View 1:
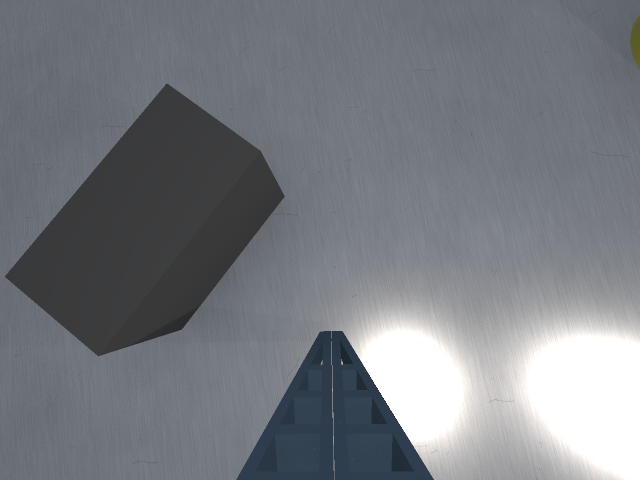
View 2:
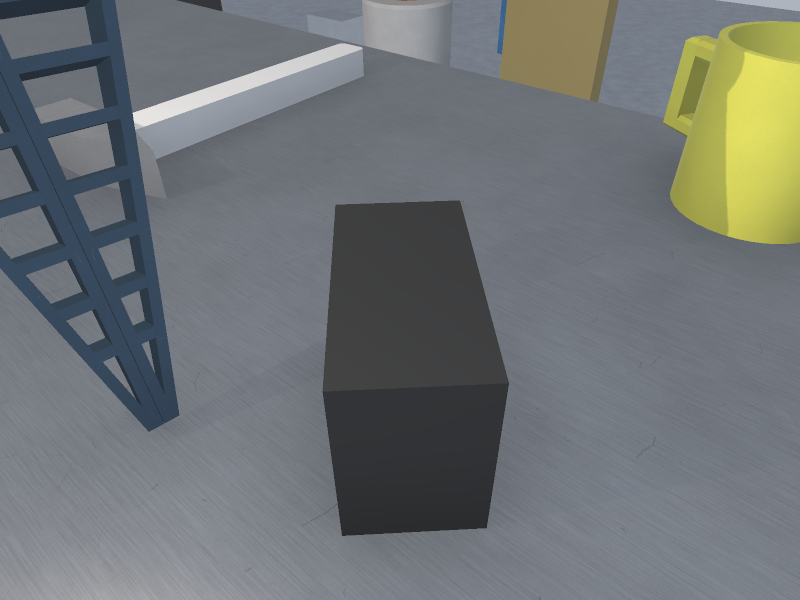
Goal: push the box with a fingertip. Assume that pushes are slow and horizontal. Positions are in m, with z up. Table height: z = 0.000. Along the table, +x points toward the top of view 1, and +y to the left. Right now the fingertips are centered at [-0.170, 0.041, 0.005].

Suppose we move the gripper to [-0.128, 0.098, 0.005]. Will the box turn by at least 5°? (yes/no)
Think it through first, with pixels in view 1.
The push goes from [331, 338] to [206, 242].
In view 1, it goes mostly left.
The center of mass is at [175, 227]. Projected to the push's height, it's at [198, 235].
The push's line passes through the center of mass.
Pushing left, through the center of mass, slides it with almost no turn.
Answer: no
